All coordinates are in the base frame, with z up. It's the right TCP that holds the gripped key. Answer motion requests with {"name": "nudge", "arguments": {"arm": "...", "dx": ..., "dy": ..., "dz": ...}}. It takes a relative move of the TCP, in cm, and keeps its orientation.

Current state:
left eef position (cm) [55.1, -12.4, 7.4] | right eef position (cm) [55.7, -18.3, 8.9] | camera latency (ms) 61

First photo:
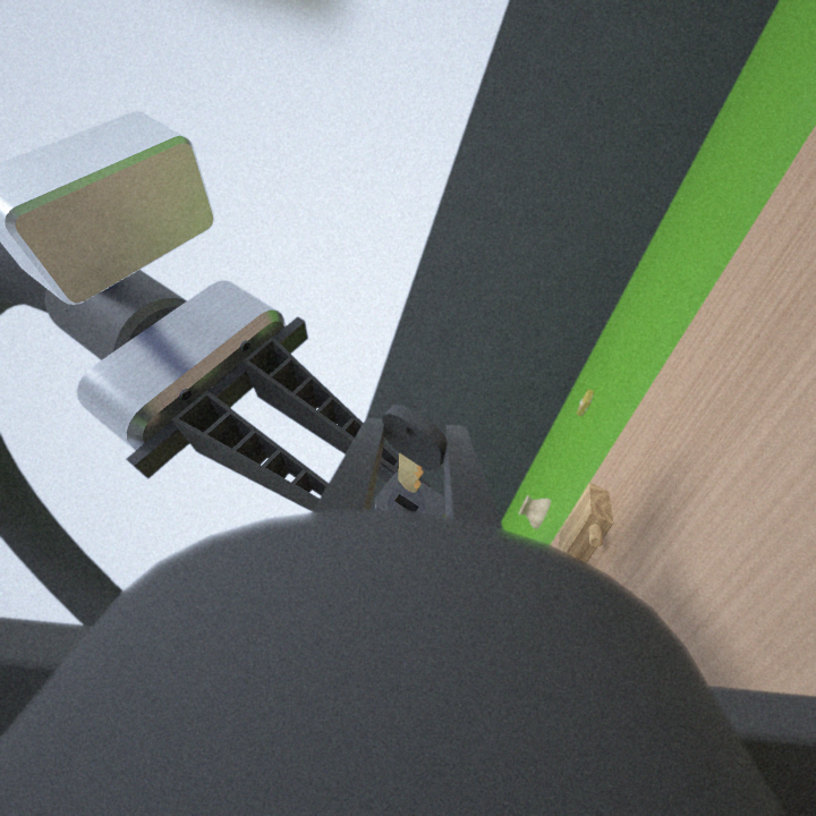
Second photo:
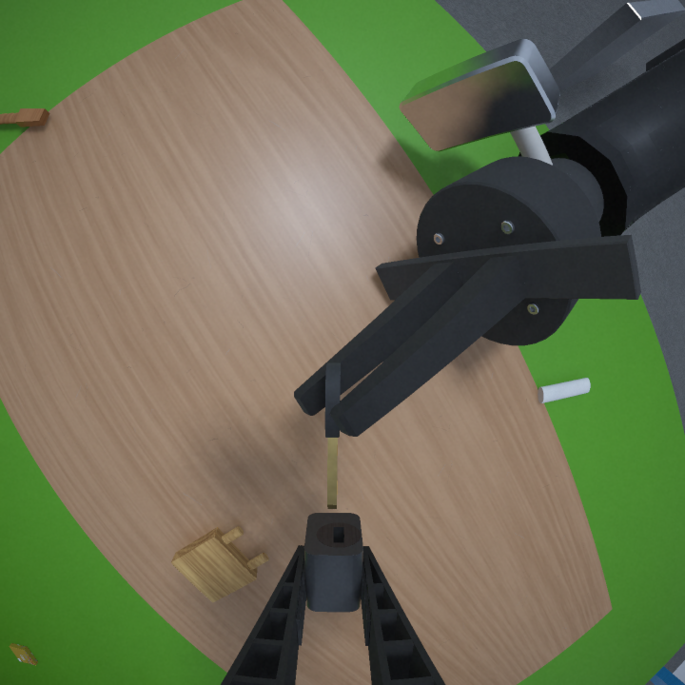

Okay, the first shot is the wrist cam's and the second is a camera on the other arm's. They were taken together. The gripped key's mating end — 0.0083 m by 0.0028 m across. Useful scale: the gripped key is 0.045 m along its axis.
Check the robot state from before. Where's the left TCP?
[55.1, -12.4, 7.4]
